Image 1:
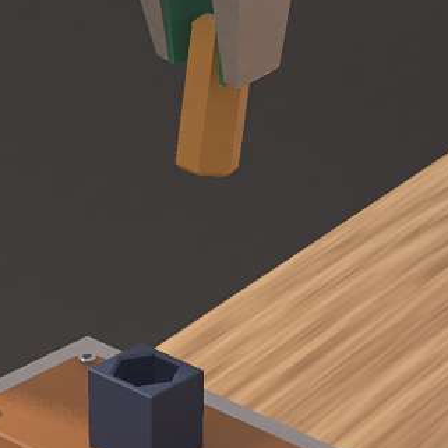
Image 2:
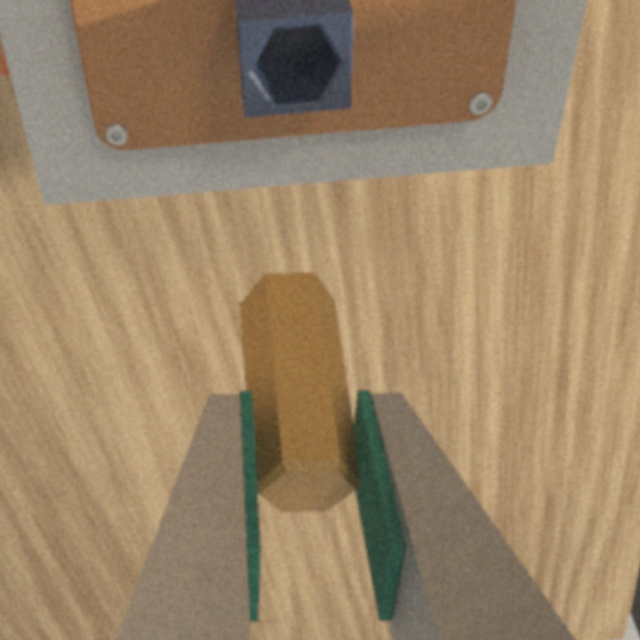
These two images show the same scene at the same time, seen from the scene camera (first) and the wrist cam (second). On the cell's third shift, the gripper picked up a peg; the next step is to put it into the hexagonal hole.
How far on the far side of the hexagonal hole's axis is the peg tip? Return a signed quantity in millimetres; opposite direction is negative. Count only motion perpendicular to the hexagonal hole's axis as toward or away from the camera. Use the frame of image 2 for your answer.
15
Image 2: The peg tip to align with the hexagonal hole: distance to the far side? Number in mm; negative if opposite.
-15
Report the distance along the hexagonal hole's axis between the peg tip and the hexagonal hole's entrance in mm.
56 mm
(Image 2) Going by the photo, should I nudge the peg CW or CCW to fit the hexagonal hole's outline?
Nudge it 4° CCW.
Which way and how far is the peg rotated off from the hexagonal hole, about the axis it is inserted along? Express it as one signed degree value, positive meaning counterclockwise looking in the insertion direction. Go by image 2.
-4°
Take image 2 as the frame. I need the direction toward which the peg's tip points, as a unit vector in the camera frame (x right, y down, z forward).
[-0.04, -0.82, 0.57]
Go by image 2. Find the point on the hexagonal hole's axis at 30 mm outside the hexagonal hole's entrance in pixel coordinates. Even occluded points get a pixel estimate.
(309, 140)
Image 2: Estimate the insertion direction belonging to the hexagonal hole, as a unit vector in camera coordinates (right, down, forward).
[-0.02, -0.71, 0.70]
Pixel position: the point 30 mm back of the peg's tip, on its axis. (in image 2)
(302, 438)
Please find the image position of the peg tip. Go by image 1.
(206, 168)
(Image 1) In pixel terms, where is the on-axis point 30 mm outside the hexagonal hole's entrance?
(145, 268)
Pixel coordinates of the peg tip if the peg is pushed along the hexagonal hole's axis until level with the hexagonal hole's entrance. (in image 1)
(204, 355)
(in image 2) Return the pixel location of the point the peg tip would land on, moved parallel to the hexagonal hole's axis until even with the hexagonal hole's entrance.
(268, 141)
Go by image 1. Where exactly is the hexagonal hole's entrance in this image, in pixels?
(146, 368)
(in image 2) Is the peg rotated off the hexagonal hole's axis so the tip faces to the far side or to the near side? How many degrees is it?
Near side, 10°
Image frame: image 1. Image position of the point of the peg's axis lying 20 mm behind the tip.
(215, 94)
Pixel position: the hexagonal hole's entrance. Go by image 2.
(296, 68)
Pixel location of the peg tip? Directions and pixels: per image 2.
(286, 297)
